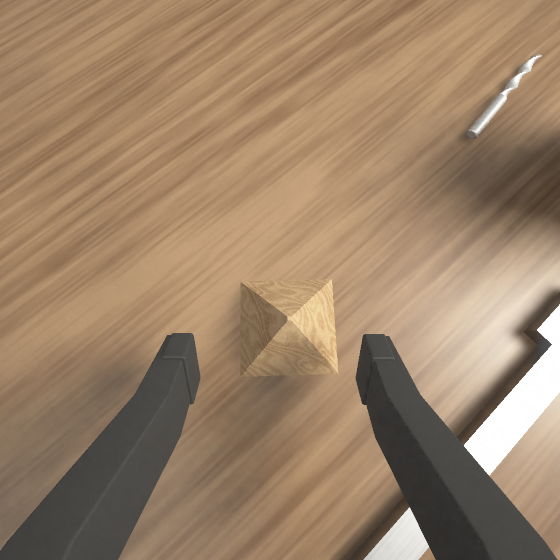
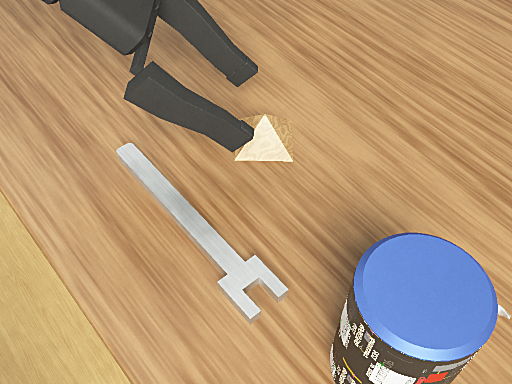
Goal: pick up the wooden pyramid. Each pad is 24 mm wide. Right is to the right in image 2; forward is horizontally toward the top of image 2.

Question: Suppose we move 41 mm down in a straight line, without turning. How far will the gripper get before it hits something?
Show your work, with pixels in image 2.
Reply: Path of the gripper's tip: (245, 106) to (245, 140)
Height above the table: 34 mm to -7 mm
After 25 mm, a finger hits the table at (237, 102).
Answer: About 25 mm
